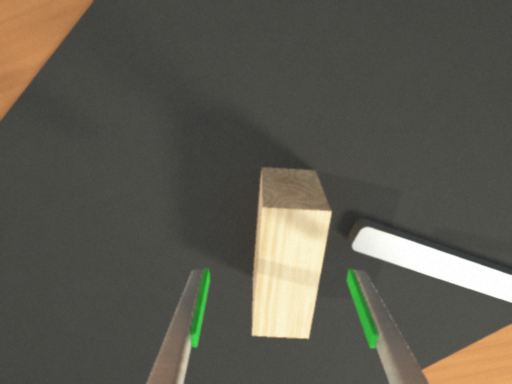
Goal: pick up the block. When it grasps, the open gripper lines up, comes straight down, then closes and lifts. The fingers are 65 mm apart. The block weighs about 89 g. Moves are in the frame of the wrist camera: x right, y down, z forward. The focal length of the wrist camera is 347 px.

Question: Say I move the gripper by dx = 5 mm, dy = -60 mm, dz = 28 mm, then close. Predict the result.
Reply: The fingers miss it, and close on air.
